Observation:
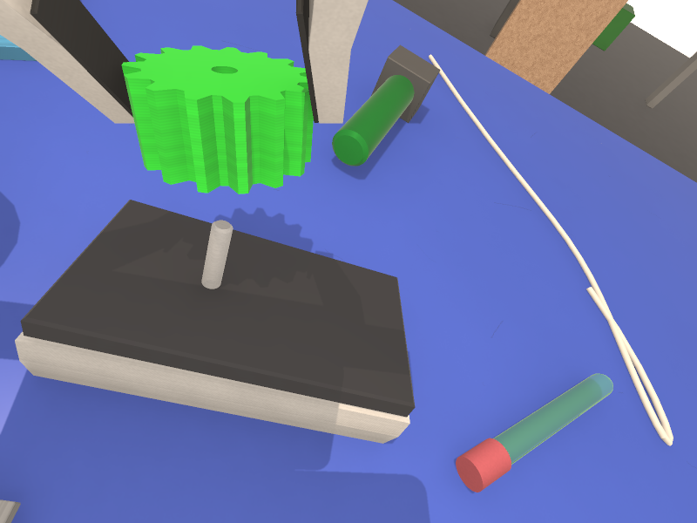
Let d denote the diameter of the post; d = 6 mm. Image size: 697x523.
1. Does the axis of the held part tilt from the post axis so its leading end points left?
No
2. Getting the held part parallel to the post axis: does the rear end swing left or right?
Right
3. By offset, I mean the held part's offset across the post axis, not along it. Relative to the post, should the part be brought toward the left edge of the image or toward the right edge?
It should be brought toward the right edge.
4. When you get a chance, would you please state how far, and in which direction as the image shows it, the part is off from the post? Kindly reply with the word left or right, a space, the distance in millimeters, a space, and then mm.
left 1.7 mm
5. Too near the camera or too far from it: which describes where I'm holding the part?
Too far from it.
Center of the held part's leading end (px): [230, 152]
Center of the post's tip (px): [222, 224]
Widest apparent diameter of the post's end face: 16 px
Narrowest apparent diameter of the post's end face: 9 px
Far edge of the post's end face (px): [223, 220]
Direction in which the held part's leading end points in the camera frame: [-0.13, 0.76, 0.63]
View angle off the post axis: 53°
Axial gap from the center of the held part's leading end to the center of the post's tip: 17.8 mm
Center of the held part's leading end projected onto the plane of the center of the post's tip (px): [220, 204]
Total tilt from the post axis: 13°
